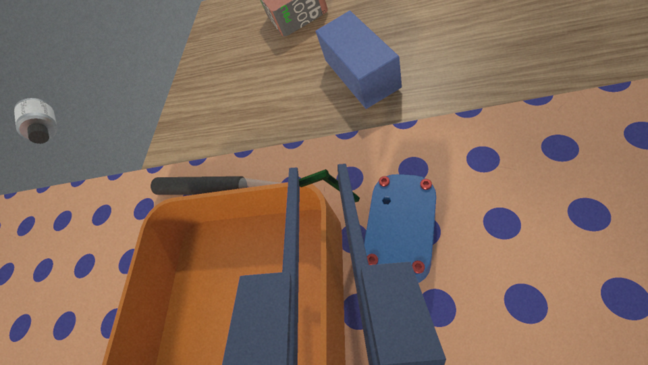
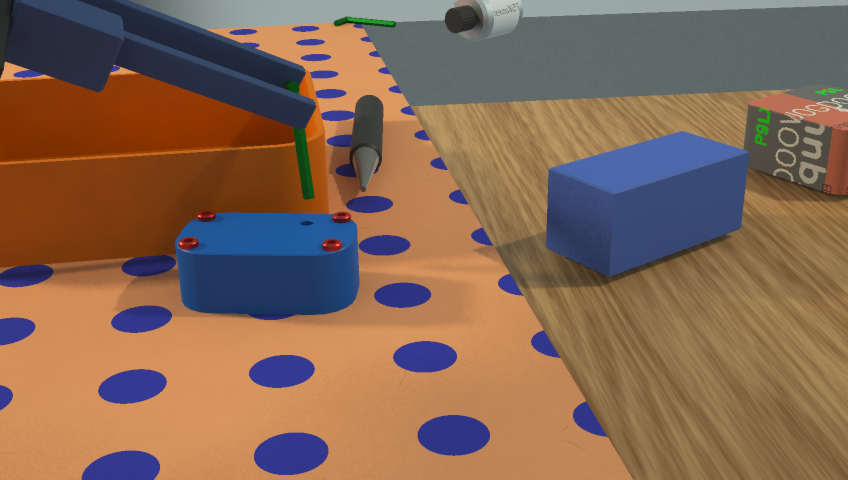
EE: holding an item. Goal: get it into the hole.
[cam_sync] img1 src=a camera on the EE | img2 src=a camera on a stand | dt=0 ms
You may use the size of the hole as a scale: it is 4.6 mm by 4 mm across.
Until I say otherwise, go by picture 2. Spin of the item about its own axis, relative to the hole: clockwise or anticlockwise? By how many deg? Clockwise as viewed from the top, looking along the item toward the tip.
Can't tell exactly from this view: probably between 5.0° clockwise and 25.0° anticlockwise. I'd look again from closer, or from another side.
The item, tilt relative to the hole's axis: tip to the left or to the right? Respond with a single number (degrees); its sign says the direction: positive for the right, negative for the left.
+4.7
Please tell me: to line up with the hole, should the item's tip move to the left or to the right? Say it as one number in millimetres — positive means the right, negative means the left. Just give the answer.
-1
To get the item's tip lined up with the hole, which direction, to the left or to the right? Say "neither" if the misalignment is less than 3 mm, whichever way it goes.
neither
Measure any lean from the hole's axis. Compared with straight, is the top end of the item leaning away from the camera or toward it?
Away
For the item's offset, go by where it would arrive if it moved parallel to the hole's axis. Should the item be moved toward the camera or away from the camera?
toward the camera
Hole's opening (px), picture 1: (386, 200)
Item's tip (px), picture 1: (356, 199)
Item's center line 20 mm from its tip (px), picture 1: (339, 186)
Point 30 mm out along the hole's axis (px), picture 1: (379, 173)
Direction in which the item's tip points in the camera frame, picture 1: [0.49, 0.34, 0.80]
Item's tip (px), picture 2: (308, 198)
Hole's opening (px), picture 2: (306, 222)
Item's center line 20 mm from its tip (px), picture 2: (299, 136)
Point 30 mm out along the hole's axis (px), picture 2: (300, 129)
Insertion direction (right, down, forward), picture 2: [0.01, 0.92, 0.39]
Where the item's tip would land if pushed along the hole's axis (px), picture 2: (309, 204)
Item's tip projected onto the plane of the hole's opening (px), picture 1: (357, 200)
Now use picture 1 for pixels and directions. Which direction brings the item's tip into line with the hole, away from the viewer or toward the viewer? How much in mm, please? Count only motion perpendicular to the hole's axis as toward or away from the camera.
5 mm toward
